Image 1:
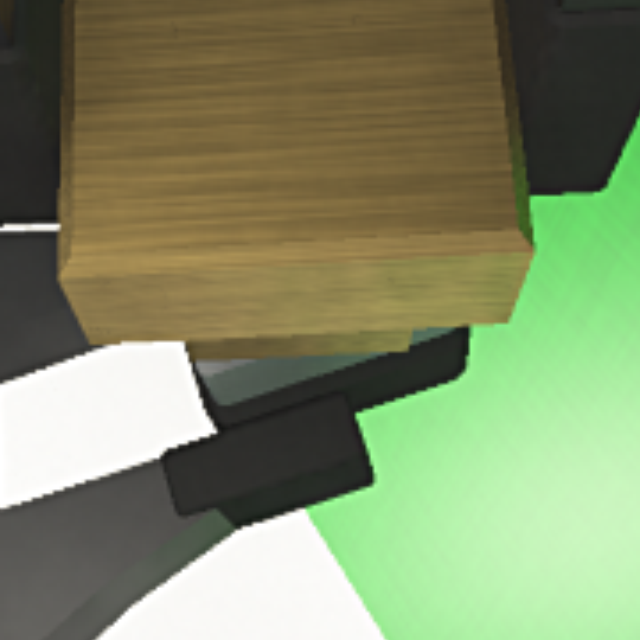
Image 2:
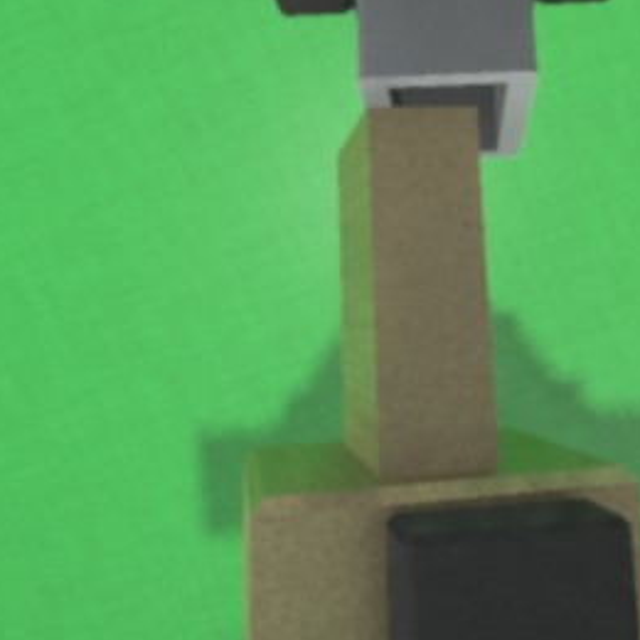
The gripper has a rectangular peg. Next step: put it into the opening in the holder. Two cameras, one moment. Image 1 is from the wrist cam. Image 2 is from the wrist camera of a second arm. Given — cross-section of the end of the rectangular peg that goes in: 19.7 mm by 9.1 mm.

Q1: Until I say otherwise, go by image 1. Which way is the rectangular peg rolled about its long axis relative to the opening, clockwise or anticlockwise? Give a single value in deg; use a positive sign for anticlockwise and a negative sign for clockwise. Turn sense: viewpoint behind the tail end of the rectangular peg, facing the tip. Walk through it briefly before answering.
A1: Across its tip, its midline runs from (190, 315) to (405, 304)
Matched to the opening, that would run from (194, 341) to (399, 279)
So it's rolled about 15° clockwise
So: -15

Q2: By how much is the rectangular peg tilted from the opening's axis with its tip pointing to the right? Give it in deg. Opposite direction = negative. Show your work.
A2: Tip at (297, 310)
30 mm back along its center line: (288, 141)
If it were straight, that would be at (253, 157)
The difference has a component of 38.1 px to the right
At about 14.62 px/mm, that's 38.1 / 14.62 = 2.6 mm
Its tail end leans asin(2.6 / 30) = 5° that way, so its tip points to the left
So: -5

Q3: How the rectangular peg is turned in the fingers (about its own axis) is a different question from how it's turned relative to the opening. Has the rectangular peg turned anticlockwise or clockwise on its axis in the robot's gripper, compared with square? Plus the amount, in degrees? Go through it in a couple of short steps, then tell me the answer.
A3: Across its tip, its midline runs from (190, 315) to (405, 304)
Square in the fingers, that would run from (190, 316) to (405, 304)
So it's rolled about 0°
So: 0 deg

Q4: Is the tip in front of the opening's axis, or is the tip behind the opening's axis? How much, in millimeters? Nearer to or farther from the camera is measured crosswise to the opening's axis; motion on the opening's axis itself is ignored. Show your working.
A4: Image 1: tip at (297, 310), opening at (306, 265)
Image 2: tip at (399, 133), opening at (449, 123)
Let g be the gap along the axis, d the offset away from image 1's camera, and s the offset to the right in image 1
s ≈ -1.9 mm
In image 1 it looks -3.8 mm out along the axis: 0.39 g + 0.92 d + 0.02 s = -3.8
In image 2 it looks 0.8 mm out along the axis: 0.95 g + 0.02 d + 0.31 s = 0.8
Solving: g = 1.6 mm, d = -4.8 mm
So: in front, 4.8 mm

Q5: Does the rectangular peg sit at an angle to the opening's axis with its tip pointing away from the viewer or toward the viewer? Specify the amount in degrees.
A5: toward, 1 deg

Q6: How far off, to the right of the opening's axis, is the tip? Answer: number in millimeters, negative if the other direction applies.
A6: -1.9

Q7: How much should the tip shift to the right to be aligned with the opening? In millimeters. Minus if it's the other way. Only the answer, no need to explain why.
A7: 1.9
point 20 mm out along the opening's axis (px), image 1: (282, 167)
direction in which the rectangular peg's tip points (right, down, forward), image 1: [0.07, 0.32, 0.94]
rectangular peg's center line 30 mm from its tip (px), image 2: (414, 484)
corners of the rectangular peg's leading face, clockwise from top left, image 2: (367, 106), (476, 107), (424, 154), (337, 154)
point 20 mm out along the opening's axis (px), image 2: (458, 342)
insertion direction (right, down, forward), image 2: [-0.03, -0.95, 0.31]
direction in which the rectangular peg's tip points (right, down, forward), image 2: [-0.05, -0.97, 0.22]
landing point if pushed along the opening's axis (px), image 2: (399, 118)
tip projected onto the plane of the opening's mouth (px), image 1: (298, 315)

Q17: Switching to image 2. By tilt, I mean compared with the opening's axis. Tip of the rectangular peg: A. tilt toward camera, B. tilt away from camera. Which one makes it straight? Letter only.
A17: B

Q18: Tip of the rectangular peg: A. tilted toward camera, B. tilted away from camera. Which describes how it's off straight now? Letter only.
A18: A
